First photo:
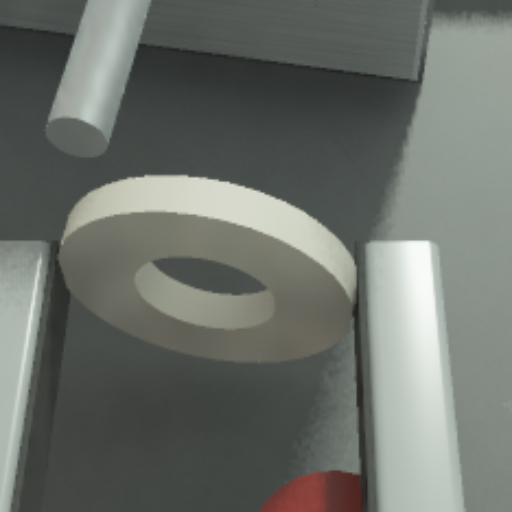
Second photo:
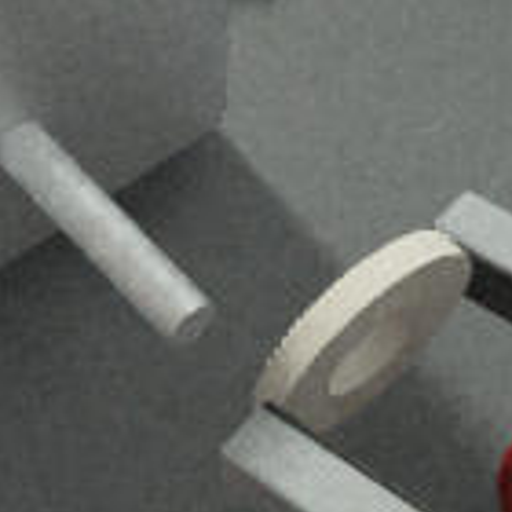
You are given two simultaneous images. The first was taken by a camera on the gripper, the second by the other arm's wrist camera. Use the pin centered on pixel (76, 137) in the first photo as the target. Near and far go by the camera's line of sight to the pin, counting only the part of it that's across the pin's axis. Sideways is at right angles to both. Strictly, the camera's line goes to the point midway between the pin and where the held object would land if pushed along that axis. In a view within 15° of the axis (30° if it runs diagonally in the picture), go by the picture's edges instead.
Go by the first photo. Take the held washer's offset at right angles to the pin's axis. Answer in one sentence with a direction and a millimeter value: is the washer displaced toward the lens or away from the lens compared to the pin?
It is displaced 0.7 mm away from the lens.

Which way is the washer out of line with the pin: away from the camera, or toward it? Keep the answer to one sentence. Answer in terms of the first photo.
It is out of line away from the camera.

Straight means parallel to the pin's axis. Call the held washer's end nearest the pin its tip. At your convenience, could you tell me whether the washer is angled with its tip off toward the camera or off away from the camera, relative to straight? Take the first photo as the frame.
Toward

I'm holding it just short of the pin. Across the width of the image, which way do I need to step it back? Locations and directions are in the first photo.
To the left.

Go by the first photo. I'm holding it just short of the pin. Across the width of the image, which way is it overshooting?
To the right.
